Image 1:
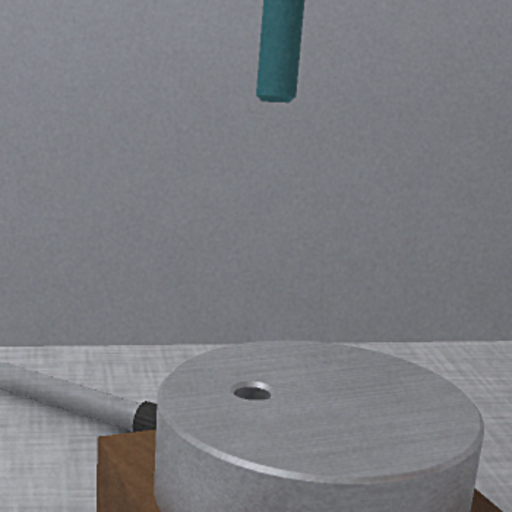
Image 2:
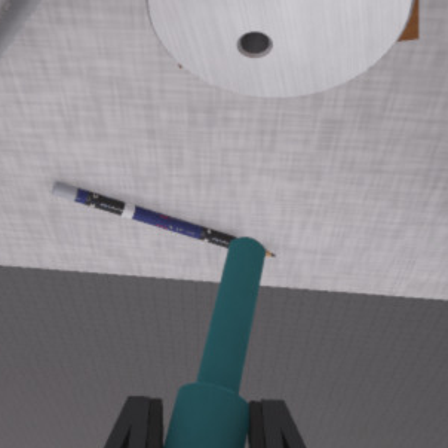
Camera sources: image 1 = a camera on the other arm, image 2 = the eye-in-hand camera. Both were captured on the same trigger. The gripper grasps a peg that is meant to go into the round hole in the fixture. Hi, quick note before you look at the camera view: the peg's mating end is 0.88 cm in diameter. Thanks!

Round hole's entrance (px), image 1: (252, 390)
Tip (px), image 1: (275, 102)
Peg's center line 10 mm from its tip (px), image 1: (279, 55)
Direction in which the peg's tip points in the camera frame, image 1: [-0.04, 0.97, 0.24]
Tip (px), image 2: (248, 244)
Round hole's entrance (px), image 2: (254, 45)
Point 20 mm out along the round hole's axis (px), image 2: (253, 91)
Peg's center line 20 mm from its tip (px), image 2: (231, 321)
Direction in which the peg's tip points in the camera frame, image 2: [0.26, -0.68, 0.68]
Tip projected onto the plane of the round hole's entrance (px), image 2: (254, 44)
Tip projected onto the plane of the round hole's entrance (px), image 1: (253, 390)

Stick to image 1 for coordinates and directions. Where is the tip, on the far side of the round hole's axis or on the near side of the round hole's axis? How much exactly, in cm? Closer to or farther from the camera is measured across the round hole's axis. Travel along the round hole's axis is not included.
0.0 cm

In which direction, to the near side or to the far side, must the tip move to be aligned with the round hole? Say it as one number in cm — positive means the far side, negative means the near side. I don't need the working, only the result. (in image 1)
0.0

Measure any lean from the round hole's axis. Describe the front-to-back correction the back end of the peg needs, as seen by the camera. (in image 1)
Leaning toward the camera

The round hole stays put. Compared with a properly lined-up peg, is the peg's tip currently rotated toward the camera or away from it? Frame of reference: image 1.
The tip is rotated 9° toward the camera.

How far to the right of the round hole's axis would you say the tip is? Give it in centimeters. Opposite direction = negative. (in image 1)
0.0

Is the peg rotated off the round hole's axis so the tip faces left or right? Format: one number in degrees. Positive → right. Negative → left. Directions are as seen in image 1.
0
